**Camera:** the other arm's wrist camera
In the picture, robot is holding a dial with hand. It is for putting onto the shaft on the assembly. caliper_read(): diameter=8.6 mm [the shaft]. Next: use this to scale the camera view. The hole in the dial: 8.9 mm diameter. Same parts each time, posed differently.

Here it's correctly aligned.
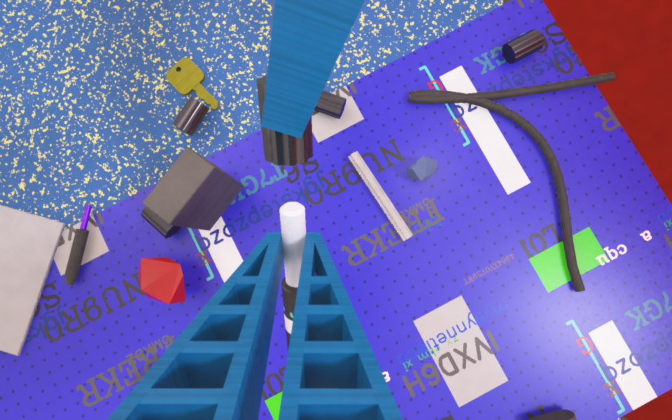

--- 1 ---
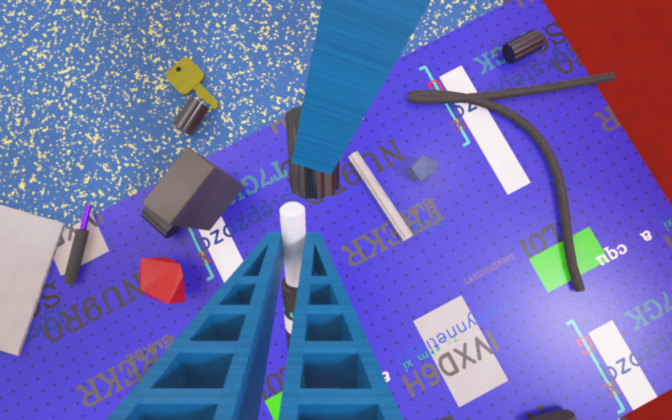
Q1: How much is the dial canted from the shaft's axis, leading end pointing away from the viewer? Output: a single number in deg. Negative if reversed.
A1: 0
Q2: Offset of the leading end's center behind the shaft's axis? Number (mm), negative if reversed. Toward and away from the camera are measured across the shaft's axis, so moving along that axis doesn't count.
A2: -7.5
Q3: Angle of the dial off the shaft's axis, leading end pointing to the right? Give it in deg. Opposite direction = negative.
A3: 0
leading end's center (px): [314, 186]

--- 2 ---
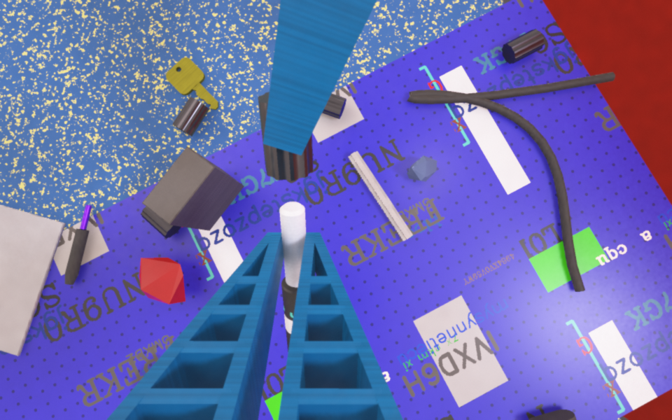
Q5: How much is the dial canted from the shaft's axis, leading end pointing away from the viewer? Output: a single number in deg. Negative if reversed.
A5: 0
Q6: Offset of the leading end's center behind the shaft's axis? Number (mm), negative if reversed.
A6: 0.1
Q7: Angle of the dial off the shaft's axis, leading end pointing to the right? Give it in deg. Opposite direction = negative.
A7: 0
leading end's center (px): [289, 169]

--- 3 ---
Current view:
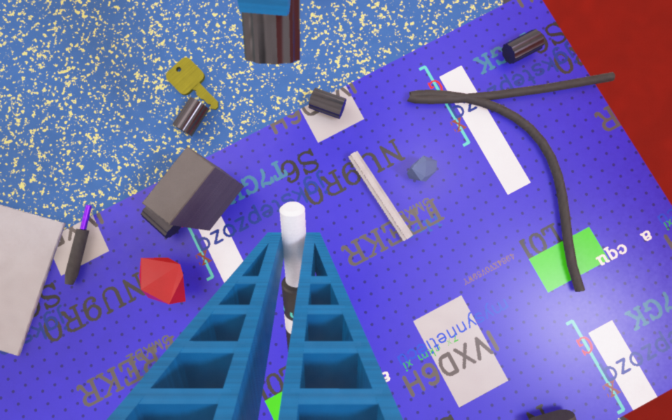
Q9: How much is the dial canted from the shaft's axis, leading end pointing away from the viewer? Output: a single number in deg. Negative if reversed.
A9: 0
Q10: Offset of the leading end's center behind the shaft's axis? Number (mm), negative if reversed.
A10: 0.7
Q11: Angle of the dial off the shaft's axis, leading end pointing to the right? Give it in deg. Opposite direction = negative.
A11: -2
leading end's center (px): [272, 58]

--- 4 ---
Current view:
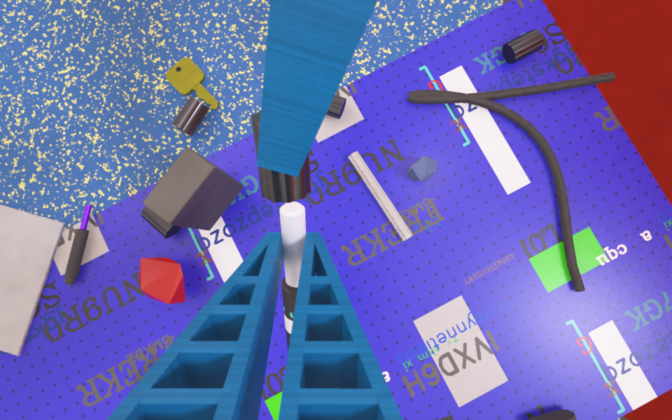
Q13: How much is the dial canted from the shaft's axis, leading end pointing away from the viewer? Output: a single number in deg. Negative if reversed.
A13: -1
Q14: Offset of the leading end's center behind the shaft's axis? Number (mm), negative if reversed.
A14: -9.3
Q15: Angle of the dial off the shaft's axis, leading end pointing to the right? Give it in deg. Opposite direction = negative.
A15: 1
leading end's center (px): [286, 190]

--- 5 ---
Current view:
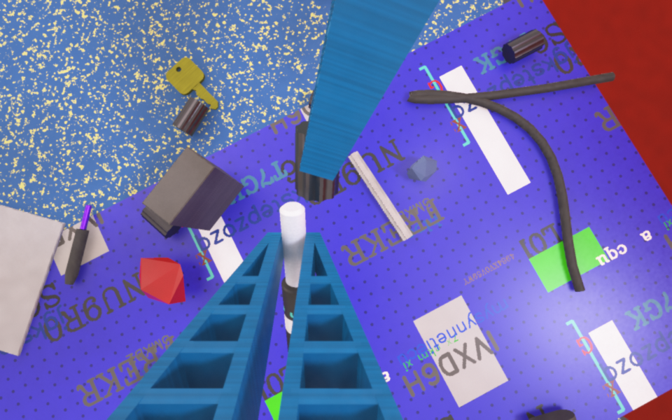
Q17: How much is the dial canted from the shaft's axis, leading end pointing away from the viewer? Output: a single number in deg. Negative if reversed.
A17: 1
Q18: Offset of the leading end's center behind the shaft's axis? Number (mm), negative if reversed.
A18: 8.1
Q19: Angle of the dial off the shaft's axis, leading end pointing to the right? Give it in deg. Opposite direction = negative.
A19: -3
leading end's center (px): [316, 190]

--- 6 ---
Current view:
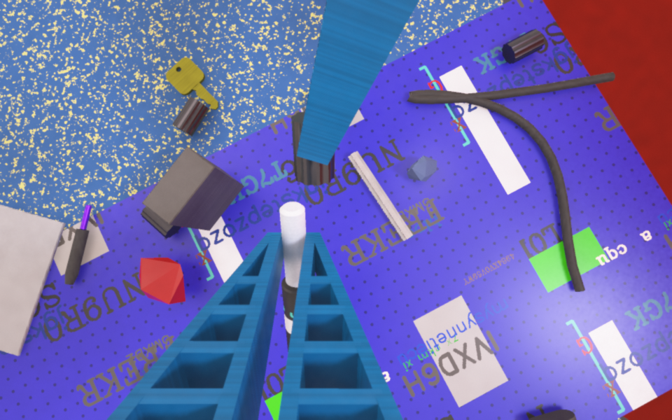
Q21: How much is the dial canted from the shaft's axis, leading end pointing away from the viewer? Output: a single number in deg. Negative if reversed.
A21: 0
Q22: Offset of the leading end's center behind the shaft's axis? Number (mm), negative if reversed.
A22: 20.6
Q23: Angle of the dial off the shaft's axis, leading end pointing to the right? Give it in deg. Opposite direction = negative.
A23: 0
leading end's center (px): [314, 176]

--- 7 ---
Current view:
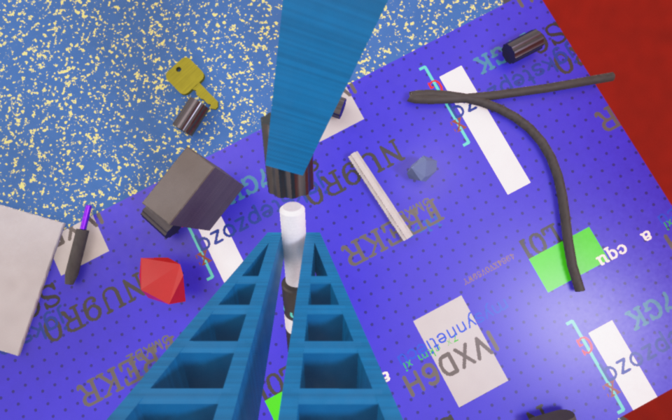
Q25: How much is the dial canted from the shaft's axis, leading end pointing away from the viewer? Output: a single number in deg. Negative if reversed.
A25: 0
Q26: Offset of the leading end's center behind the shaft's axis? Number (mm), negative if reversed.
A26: 0.0
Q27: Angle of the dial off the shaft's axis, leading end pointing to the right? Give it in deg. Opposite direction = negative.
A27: 0
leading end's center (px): [290, 186]
